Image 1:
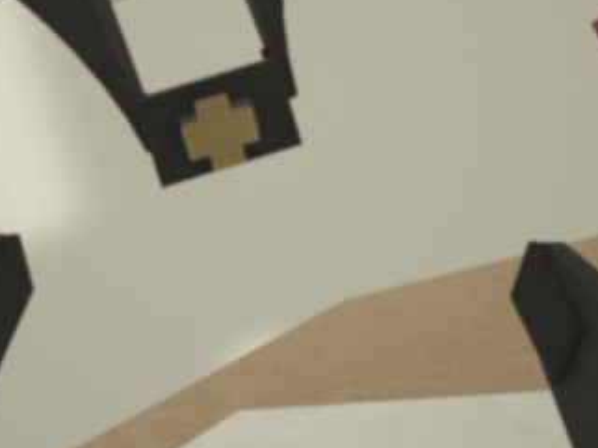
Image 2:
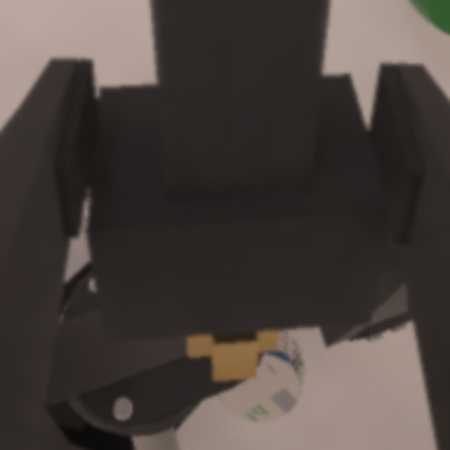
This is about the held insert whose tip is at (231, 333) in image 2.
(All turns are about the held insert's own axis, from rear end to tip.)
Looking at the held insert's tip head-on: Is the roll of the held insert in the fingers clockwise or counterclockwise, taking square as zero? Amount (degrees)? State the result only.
Clockwise, 4°
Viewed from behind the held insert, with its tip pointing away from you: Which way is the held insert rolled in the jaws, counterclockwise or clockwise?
Counterclockwise
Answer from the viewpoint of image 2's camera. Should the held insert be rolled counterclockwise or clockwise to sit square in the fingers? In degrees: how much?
Clockwise, 4°
